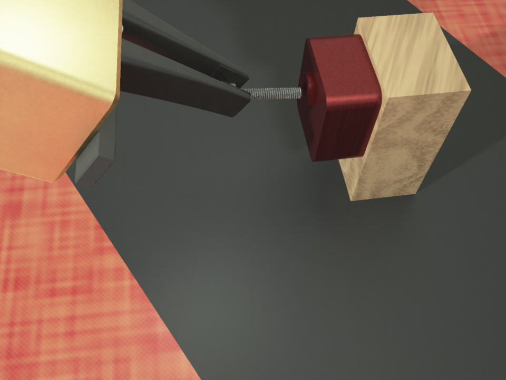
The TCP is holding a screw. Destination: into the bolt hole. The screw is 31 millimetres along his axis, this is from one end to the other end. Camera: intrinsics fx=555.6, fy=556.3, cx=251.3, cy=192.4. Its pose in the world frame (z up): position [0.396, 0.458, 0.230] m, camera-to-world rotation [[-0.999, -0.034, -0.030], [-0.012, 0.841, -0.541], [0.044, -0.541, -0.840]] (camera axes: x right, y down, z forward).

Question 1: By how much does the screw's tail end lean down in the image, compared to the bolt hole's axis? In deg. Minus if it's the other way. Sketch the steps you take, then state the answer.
Leading end at (300, 93)
20 mm back along its center line: (253, 93)
If it were straight, that would be at (254, 97)
The difference has a component of 3.2 px up in the image
At about 2.4 px/mm, that's 3.2 / 2.4 = 1.3 mm
Its tail end leans asin(1.3 / 20) = 4° that way, so its leading end points down in the image
Answer: -4
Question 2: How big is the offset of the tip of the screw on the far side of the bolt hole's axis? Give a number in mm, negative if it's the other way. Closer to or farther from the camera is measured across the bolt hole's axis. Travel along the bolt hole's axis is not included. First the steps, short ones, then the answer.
Leading end at (300, 93), bolt hole at (305, 89)
Gap along the axis ≈ 1.8 mm
Pushed straight in, it lands at (304, 92)
Its miss has a component of 0.9 px away from the camera
Scale that way ≈ 0.54 px/mm
Offset = 0.9 / 0.54 = 1.7 mm
Answer: 1.7
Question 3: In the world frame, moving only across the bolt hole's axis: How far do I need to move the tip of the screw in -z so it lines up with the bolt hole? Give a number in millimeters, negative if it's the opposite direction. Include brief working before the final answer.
Move down in the image ≈ -1.4 mm, along [-0.12, 0.73, -0.67]
Move away from the camera ≈ -1.7 mm, along [0.11, -0.66, -0.74]
z: -1.4 × -0.67 + -1.7 × -0.74 = 2.2 mm
Answer: -2.2
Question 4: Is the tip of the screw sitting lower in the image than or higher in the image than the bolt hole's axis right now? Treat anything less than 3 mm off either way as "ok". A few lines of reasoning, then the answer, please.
Leading end at (300, 93), bolt hole at (305, 89)
Gap along the axis ≈ 1.8 mm
Pushed straight in, it lands at (304, 92)
Its miss has a component of 3.4 px down in the image
Scale that way ≈ 2.39 px/mm
Offset = 3.4 / 2.39 = 1.4 mm
Answer: ok
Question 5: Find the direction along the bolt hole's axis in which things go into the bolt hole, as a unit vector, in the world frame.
[-0.99, -0.17, 0.00]
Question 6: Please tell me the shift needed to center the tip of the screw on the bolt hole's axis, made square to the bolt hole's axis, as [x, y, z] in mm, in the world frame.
[0.0, 0.0, 2.2]
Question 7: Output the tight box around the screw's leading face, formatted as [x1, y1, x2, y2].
[299, 87, 301, 98]
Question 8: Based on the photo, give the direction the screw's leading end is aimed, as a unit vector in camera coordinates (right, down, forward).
[0.99, -0.04, 0.13]
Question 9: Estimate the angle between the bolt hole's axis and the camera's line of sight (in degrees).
77
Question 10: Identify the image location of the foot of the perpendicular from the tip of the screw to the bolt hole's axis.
(300, 89)
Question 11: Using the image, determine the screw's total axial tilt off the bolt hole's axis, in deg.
4
